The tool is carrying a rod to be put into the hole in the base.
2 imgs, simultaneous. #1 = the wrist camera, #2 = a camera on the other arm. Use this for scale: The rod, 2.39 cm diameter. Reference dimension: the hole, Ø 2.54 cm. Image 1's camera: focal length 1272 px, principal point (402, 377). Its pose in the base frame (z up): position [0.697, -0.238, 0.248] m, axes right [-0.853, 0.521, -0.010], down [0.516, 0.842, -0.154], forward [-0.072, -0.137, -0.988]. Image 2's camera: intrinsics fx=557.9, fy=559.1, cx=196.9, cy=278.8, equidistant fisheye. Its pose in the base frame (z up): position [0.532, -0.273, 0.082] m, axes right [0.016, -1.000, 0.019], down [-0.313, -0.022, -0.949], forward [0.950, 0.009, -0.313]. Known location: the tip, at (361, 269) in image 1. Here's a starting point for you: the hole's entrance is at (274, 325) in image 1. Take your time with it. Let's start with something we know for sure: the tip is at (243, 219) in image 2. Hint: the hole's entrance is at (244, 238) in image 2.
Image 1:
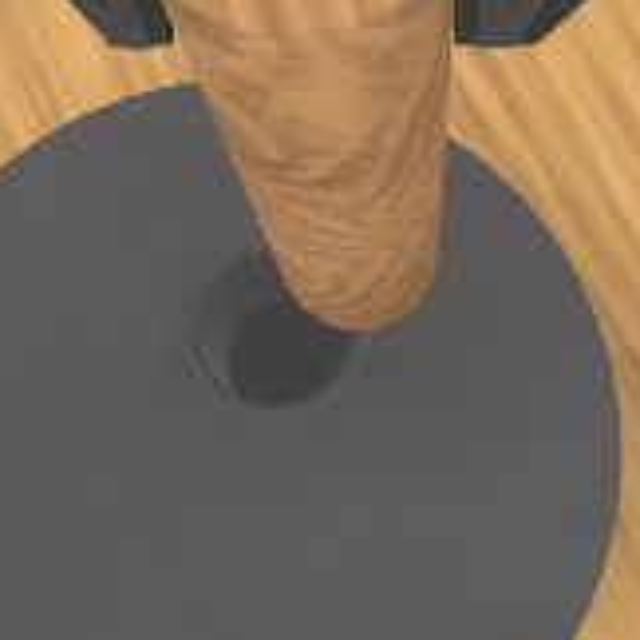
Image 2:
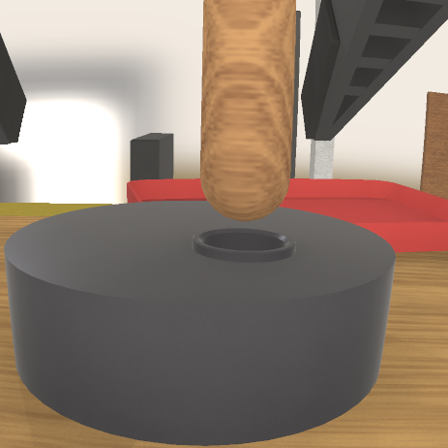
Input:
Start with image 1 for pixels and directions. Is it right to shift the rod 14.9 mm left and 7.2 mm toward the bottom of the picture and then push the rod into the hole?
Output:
Yes. It's already straight, so go ahead.
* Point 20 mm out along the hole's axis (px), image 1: (259, 300)
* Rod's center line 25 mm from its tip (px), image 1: (354, 226)
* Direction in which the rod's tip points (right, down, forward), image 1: [0.01, 0.15, 0.99]
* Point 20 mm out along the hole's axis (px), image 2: (246, 172)
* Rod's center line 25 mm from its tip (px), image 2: (246, 126)
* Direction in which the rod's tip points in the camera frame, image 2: [-0.02, 0.95, 0.31]
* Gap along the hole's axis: 9.4 mm
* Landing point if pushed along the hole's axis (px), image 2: (242, 253)
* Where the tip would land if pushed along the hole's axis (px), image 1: (364, 282)
